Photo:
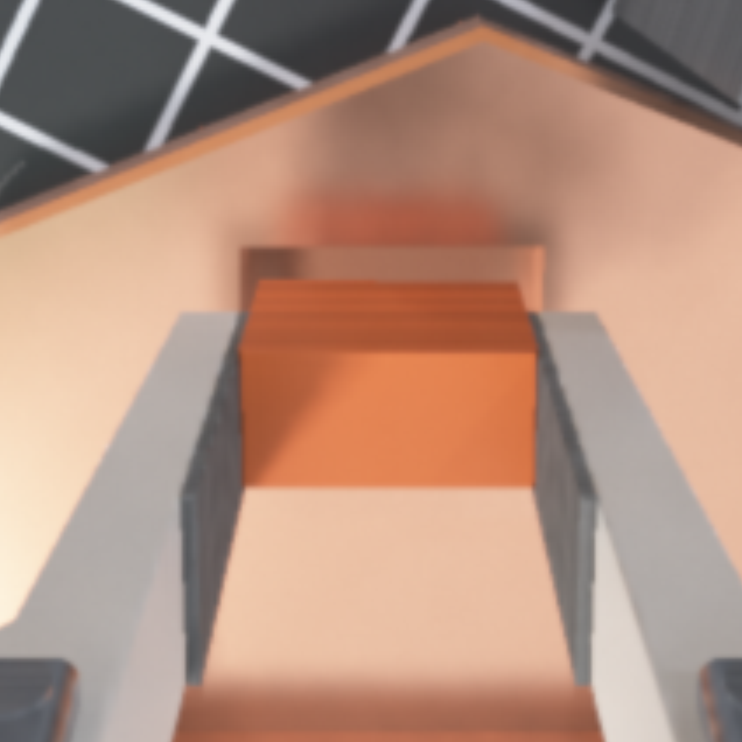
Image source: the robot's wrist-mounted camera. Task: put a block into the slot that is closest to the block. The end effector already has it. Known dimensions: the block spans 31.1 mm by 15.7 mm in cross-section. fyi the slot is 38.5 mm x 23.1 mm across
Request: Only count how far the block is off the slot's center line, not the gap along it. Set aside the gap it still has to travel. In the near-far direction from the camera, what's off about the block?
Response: It's too near the camera.
